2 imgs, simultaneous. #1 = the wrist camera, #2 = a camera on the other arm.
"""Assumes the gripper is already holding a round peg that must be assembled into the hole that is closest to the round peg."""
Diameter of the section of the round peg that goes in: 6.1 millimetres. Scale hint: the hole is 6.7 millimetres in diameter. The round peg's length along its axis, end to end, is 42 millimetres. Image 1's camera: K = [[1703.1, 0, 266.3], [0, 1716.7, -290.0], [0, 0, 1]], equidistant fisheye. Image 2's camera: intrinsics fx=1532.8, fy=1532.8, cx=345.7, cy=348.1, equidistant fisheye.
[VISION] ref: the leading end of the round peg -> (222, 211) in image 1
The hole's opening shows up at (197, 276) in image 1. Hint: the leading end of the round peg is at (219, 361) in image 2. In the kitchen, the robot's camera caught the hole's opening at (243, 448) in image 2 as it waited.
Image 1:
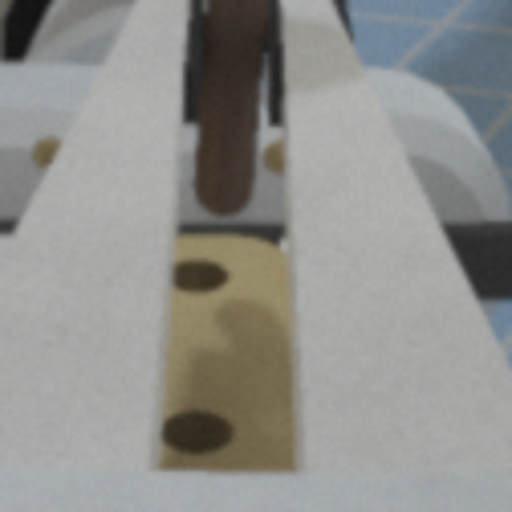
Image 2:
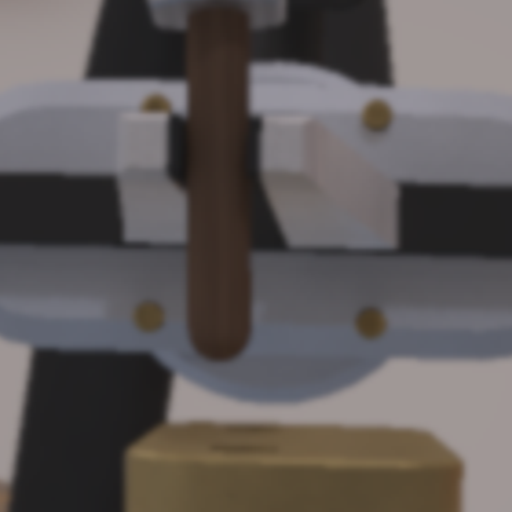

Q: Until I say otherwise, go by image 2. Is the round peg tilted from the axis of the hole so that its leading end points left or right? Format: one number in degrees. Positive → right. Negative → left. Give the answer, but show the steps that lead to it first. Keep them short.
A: Leading end at (219, 361)
30 mm back along its center line: (218, 49)
If it were straight, that would be at (230, 44)
The difference has a component of 12.7 px left
At about 10.49 px/mm, that's 12.7 / 10.49 = 1.2 mm
Its rear end leans asin(1.2 / 30) = 2° that way, so its leading end points right
Answer: 2

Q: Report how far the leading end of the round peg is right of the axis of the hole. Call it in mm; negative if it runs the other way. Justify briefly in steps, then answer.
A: Leading end at (219, 361), hole at (243, 448)
Gap along the axis ≈ 8.0 mm
Pushed straight in, it lands at (217, 447)
Its miss has a component of 26.3 px left
Scale that way ≈ 10.68 px/mm
Offset = 26.3 / 10.68 = 2.5 mm
Answer: -2.5

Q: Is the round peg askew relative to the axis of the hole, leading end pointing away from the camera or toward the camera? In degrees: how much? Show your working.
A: If it were straight, the round peg would be seen about 88° from end-on
It's seen about 93° from end-on
Its rear end leans 93 - 88 = 5° away from the camera, so its leading end points toward the camera
Answer: Toward, 5°

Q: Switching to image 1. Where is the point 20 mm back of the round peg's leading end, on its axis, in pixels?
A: (234, 37)

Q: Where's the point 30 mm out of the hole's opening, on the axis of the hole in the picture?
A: (199, 8)

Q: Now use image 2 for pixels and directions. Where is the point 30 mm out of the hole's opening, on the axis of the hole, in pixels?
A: (253, 127)

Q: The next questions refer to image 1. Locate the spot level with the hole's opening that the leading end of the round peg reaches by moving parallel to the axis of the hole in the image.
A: (221, 278)

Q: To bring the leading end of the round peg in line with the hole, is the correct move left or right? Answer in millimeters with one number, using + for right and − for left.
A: -2.5

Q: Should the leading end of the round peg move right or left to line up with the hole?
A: Left
